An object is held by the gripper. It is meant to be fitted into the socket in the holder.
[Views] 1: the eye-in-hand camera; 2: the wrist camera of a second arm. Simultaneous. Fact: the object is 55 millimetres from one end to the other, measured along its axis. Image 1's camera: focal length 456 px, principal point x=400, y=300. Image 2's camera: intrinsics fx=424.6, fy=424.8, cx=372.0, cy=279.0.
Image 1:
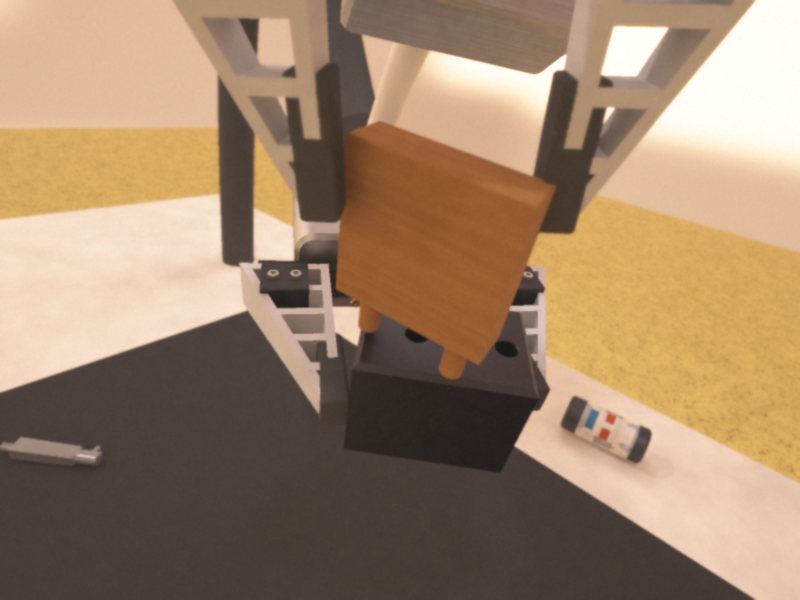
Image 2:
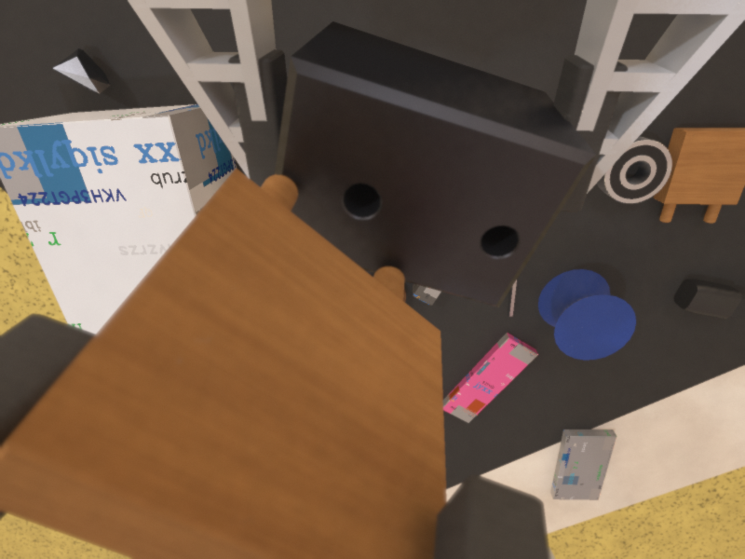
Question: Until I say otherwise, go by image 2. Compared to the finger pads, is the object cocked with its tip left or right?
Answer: Left
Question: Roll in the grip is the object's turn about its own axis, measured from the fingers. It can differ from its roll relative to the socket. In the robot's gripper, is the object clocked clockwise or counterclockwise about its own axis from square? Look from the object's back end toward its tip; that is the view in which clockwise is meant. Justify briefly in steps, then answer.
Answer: Across its tip, its midline runs from x=267, y=178 to x=399, y=285
Square in the fingers, that would run from x=253, y=212 to x=421, y=259
So it's rolled about 28° clockwise
Answer: Clockwise
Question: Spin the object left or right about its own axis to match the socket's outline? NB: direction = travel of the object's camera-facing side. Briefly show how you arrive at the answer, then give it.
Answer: Across its tip, its midline runs from x=267, y=178 to x=399, y=285
Matched to the socket, that would run from x=253, y=211 to x=420, y=259
So it's rolled about 28° right
Answer: Left
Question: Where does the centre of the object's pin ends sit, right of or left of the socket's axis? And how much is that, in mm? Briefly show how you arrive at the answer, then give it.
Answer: Tip at x=338, y=236, socket at x=431, y=222
Gap along the axis ≈ 1.2 mm
Pushed straight in, it lands at x=339, y=232
Its miss has a component of 89.7 px left
Scale that way ≈ 5.38 px/mm
Offset = 89.7 / 5.38 = 16.7 mm
Answer: Left, 16.7 mm
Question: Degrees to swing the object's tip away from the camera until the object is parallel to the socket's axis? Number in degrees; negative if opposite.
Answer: 0
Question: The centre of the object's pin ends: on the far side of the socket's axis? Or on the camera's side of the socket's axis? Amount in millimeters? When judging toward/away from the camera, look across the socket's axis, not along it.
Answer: Far side, 4.9 mm
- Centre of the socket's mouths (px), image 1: x=462, y=341
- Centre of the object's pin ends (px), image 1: x=407, y=348
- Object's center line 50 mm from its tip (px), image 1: x=443, y=178
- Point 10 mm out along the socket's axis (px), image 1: x=470, y=315
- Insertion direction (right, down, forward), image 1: [-0.14, 0.77, 0.63]
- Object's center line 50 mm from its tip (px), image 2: x=254, y=518
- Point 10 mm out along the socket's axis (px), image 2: x=432, y=253
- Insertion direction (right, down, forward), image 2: [0.10, -0.62, 0.78]
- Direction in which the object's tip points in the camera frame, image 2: [0.10, -0.62, 0.78]
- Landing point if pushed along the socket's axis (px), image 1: x=407, y=351
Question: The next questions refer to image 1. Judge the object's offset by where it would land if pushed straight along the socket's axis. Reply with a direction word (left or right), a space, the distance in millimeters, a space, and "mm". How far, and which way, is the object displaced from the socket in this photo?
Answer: left 14.2 mm
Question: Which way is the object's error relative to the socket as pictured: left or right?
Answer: Left
